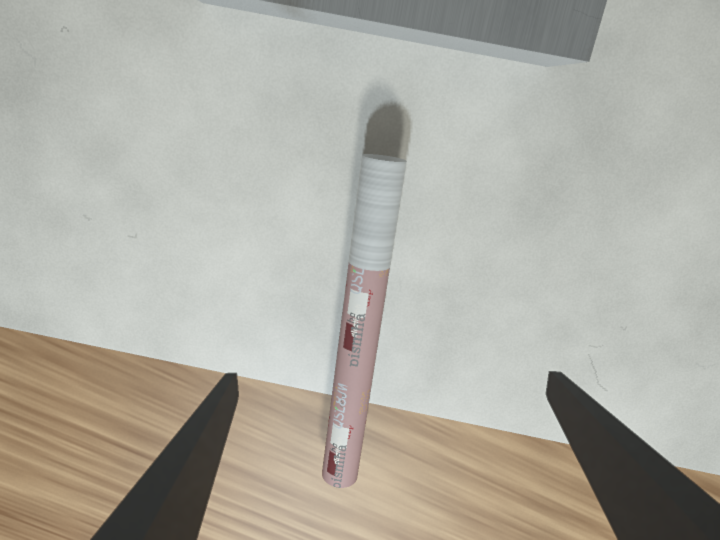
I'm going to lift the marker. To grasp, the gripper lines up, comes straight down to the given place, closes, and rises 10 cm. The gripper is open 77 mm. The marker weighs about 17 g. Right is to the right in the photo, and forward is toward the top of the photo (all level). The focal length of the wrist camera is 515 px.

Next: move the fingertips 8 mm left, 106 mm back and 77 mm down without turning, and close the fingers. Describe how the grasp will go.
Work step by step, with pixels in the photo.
Open fingertips: [273, 497] and [441, 496]
Their height above the table: 7 mm
Way in: clear.
Between the pads: nothing. They close 9 mm to the side of it.
Answer: The fingers miss it, and close on air.

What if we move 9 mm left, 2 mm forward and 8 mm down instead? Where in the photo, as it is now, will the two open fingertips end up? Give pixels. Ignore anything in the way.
[208, 361] and [502, 360]

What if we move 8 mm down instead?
[244, 367] and [536, 366]

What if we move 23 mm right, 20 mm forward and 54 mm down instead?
[335, 244] and [563, 244]
